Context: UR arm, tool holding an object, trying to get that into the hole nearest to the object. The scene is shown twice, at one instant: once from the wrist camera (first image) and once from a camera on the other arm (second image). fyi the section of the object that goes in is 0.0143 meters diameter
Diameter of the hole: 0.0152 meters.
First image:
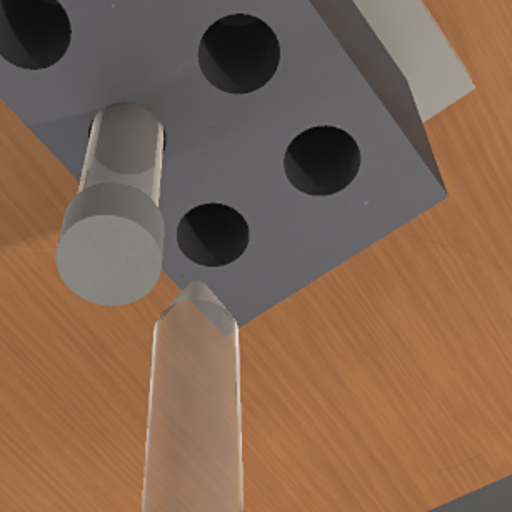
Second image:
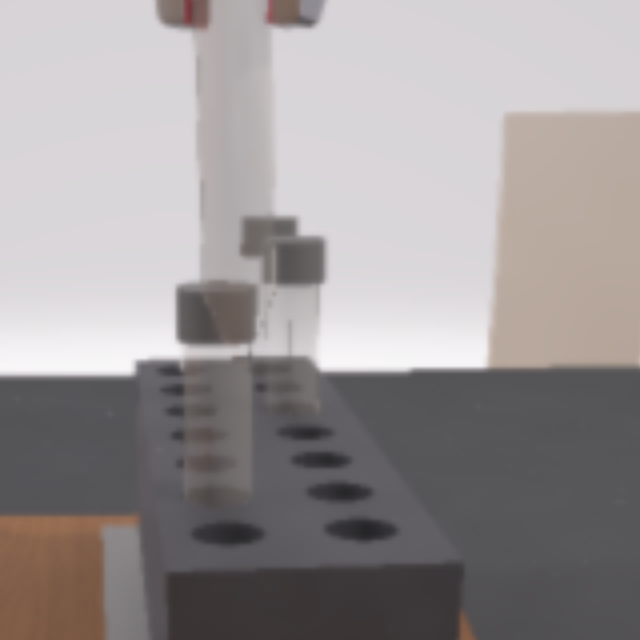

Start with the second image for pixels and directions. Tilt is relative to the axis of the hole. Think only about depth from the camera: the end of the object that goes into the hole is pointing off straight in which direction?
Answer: Away from the camera
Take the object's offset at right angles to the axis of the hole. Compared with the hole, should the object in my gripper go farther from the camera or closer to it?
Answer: It should go closer to the camera.
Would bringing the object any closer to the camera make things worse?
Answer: No
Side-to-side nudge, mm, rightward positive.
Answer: -2.5 mm
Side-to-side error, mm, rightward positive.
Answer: 2.5 mm
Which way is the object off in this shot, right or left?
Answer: It's off to the right.
